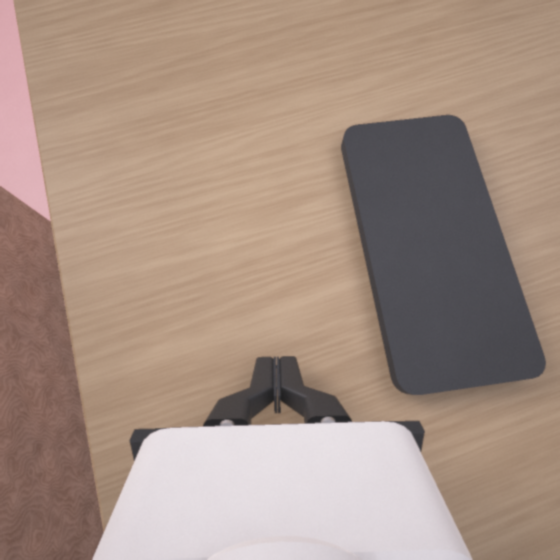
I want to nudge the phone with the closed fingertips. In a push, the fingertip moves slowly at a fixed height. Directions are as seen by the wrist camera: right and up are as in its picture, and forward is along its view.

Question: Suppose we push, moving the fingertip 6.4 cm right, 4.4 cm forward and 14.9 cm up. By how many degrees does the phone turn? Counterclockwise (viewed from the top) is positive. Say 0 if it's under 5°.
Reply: -19
